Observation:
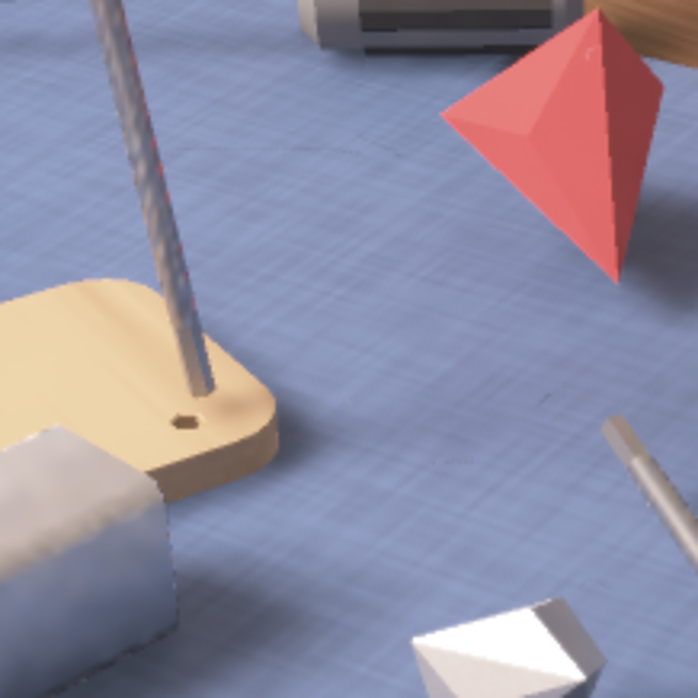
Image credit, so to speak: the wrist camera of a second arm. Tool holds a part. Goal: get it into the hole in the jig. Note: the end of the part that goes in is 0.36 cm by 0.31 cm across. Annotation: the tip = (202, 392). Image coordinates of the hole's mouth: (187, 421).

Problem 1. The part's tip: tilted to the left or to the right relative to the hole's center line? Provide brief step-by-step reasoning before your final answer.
Tip at (202, 392)
30 mm back along its center line: (147, 169)
If it were straight, that would be at (177, 167)
The difference has a component of 30.8 px to the left
At about 8.52 px/mm, that's 30.8 / 8.52 = 3.6 mm
Its top leans asin(3.6 / 30) = 7° that way, so its tip points to the right
So: Right
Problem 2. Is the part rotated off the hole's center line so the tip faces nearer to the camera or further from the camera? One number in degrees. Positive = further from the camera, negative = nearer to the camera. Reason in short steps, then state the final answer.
If it were straight, the part would be seen about 61° from end-on
It's seen about 62° from end-on
Its top leans 62 - 61 = 1° further from the camera, so its tip points nearer to the camera
So: -1
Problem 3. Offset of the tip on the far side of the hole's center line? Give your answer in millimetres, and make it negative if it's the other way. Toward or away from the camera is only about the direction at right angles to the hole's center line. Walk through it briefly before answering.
Tip at (202, 392), hole at (187, 421)
Gap along the axis ≈ 2.5 mm
Pushed straight in, it lands at (204, 409)
Its miss has a component of 10.0 px further from the camera
Scale that way ≈ 4.02 px/mm
Offset = 10.0 / 4.02 = 2.5 mm
So: 2.5
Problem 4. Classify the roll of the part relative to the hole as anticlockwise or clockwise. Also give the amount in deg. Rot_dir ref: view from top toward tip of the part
Can't tell exactly from this view: probably between 23° clockwise and 28° anticlockwise. I'd look again from closer, or from another side.
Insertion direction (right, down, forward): [0.02, 0.77, 0.64]
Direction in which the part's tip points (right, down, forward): [0.14, 0.77, 0.63]
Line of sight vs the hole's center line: 60°
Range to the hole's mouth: 34.6 cm
